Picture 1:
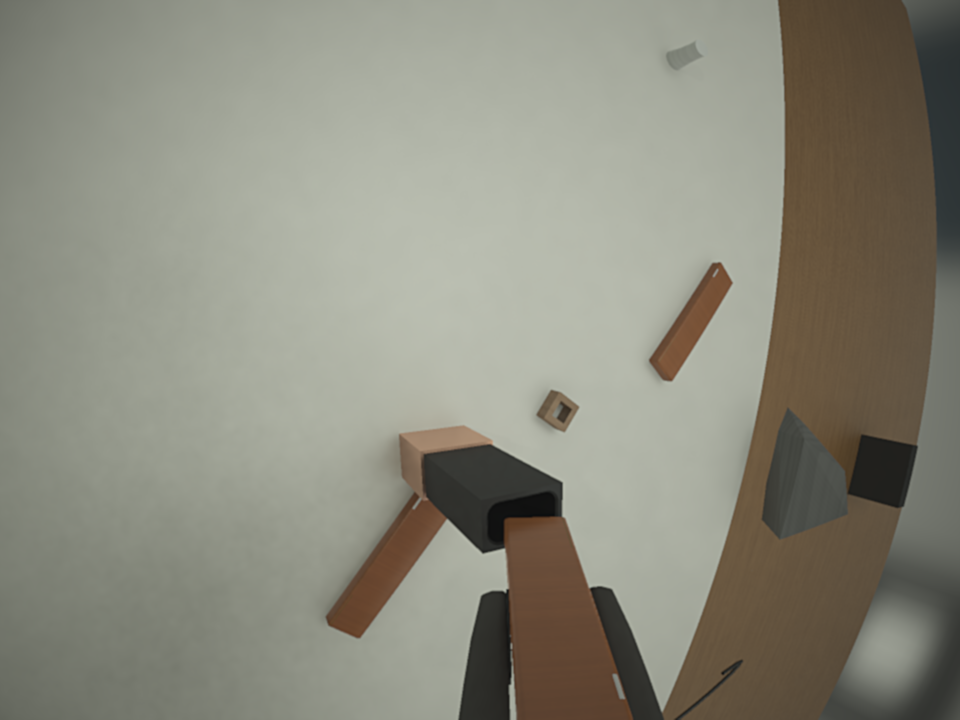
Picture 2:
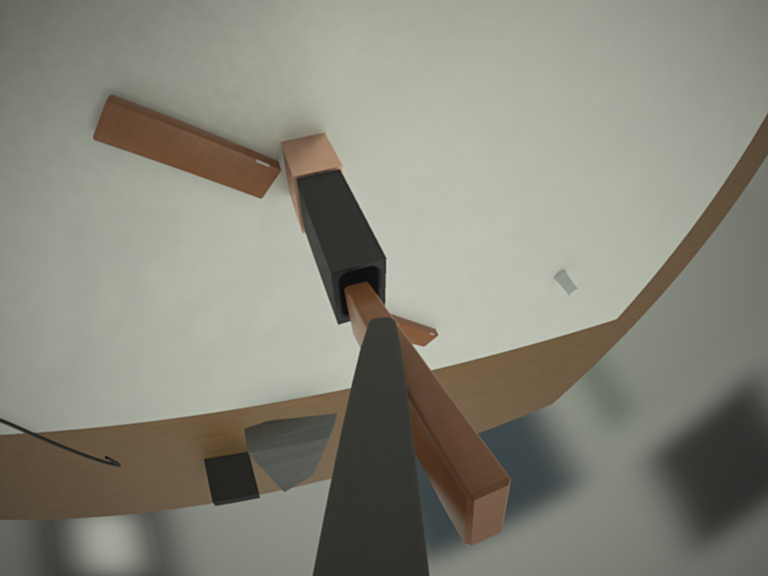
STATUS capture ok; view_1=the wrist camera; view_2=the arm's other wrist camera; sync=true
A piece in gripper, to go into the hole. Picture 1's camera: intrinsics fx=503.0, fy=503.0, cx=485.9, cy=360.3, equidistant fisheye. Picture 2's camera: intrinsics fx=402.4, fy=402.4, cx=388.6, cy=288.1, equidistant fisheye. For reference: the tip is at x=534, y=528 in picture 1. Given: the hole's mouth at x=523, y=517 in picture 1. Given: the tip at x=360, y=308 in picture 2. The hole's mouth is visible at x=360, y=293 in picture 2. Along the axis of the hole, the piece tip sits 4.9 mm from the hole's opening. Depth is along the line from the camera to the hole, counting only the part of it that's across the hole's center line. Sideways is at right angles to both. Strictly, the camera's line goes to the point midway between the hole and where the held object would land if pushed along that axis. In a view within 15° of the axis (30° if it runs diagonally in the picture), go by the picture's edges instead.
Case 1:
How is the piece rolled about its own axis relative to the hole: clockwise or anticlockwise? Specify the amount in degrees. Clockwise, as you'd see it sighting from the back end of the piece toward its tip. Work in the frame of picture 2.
clockwise, 1°

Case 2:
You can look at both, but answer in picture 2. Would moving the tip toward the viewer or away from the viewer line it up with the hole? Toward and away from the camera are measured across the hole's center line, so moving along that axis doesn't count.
toward

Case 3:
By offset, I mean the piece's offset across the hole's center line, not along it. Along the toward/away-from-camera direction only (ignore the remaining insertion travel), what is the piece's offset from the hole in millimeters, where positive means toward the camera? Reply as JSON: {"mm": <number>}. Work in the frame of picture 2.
{"mm": -1}

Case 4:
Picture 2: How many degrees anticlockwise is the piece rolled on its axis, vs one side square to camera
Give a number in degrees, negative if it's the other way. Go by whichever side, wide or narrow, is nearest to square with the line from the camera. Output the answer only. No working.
-18

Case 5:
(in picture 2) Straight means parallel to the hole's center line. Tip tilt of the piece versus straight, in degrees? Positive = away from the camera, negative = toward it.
+25°

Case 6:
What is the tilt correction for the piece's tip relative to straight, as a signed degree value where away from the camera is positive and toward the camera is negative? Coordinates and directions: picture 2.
-25°
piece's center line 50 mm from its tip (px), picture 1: x=554, y=626
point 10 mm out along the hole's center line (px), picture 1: x=540, y=529
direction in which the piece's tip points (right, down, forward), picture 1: [0.00, -0.13, 0.99]
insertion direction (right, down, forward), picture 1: [-0.43, -0.09, 0.90]
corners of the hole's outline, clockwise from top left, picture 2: x=338, y=275, x=379, y=264, x=379, y=309, x=343, y=319
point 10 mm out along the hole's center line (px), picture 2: x=370, y=316
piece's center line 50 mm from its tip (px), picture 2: x=415, y=401
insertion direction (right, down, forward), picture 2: [-0.36, -0.73, 0.58]
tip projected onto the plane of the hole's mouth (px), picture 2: x=355, y=297
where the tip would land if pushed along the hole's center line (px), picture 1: x=526, y=522
